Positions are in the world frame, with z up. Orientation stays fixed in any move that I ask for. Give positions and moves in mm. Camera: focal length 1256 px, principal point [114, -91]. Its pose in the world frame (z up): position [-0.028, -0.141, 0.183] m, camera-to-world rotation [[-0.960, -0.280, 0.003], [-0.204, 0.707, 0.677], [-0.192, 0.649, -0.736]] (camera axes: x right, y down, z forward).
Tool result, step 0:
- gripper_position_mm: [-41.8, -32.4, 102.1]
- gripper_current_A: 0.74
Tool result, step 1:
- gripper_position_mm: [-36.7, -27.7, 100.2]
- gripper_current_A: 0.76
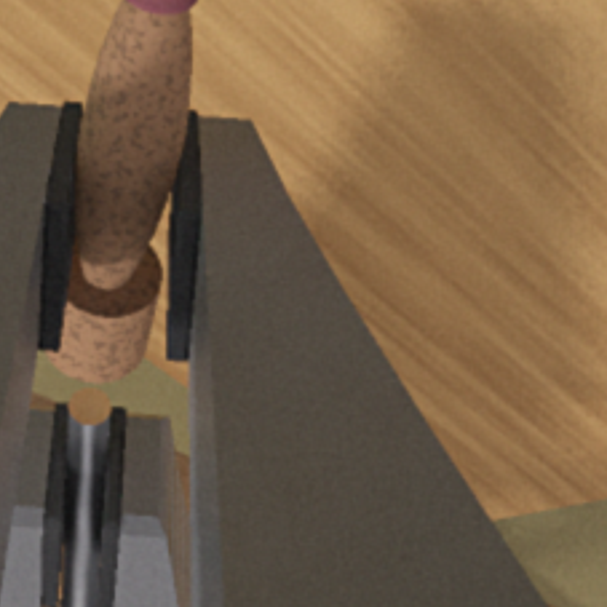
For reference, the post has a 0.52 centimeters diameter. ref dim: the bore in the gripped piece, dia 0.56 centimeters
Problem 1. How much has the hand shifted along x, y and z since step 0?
[5.1, 4.7, -1.9]
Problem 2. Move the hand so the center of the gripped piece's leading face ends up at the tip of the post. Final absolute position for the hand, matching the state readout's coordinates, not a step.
[-39.2, -14.1, 101.7]
